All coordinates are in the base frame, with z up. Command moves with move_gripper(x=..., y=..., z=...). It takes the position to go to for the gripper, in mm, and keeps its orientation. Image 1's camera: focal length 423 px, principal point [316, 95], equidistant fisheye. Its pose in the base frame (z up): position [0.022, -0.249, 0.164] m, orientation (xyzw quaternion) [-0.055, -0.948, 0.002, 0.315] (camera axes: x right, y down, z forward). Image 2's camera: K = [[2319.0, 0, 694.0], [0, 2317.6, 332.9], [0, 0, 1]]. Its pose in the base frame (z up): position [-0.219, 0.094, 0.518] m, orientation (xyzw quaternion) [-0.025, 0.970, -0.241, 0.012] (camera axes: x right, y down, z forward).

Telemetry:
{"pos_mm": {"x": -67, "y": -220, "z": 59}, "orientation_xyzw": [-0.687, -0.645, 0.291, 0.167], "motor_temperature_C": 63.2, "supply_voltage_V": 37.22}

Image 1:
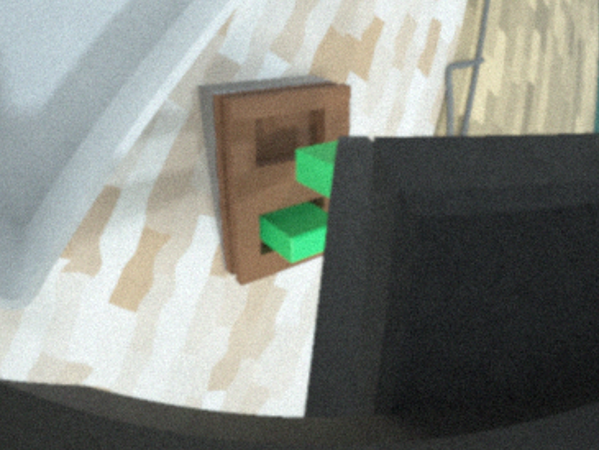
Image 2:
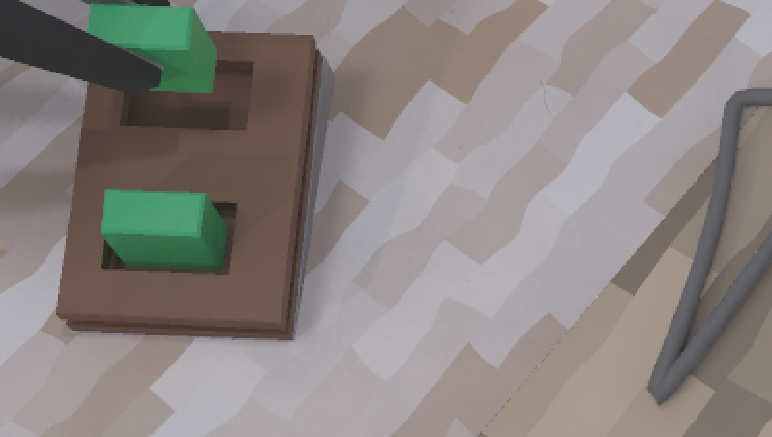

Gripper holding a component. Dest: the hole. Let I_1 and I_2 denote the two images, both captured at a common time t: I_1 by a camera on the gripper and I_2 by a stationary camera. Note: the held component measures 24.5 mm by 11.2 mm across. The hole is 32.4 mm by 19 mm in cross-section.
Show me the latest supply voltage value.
37.22 V
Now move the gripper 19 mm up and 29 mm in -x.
move_gripper(x=-96, y=-220, z=78)
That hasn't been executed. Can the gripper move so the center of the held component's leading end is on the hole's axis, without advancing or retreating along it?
move_gripper(x=-67, y=-223, z=60)
